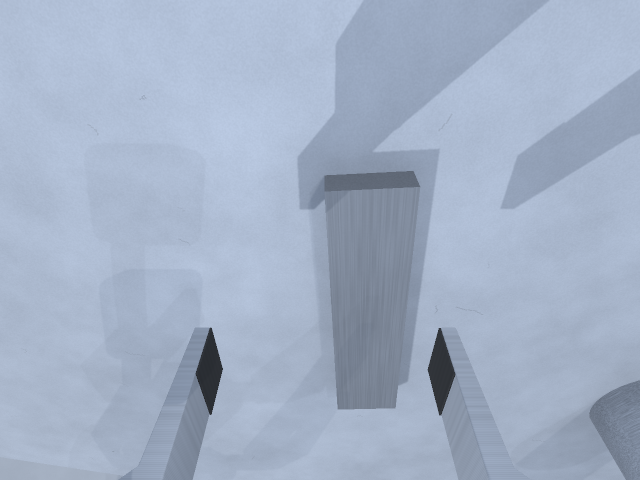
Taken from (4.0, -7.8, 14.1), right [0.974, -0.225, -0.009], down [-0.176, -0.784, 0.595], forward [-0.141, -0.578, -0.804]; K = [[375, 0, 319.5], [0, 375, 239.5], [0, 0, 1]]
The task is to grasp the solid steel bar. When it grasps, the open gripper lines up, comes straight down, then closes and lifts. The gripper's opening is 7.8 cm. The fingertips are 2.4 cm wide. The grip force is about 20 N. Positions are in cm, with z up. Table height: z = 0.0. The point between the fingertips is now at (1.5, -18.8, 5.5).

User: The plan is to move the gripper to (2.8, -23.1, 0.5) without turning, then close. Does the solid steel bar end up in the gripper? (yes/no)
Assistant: yes

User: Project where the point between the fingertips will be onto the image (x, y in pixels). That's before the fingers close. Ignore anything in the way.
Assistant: (366, 317)

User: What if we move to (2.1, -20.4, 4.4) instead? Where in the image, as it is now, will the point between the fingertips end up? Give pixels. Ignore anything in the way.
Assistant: (346, 350)

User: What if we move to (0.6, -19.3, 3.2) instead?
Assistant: (306, 315)
